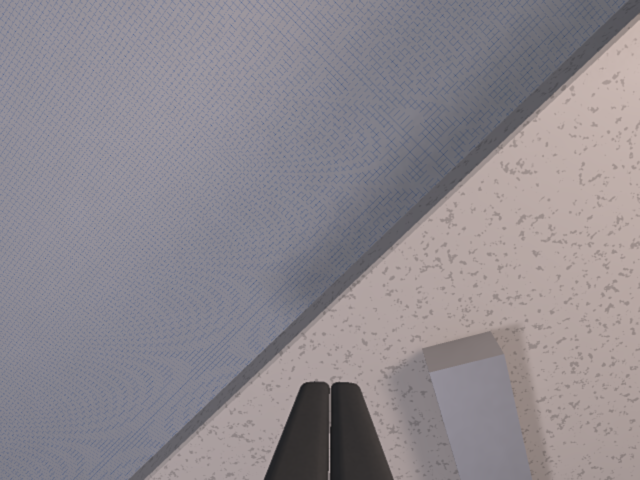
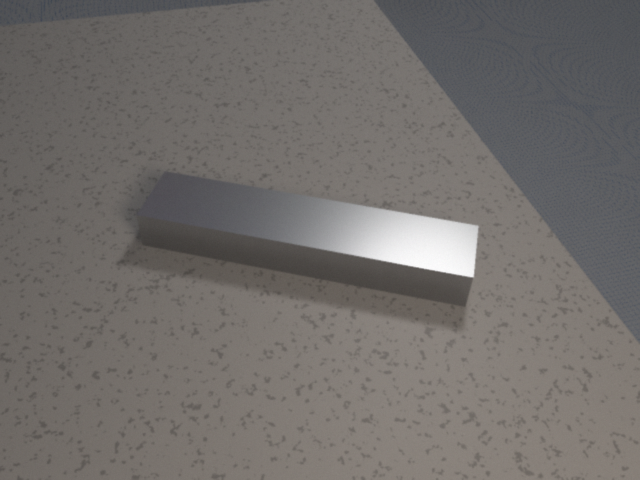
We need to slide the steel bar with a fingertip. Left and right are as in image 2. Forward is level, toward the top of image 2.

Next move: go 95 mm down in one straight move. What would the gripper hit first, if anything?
Nothing
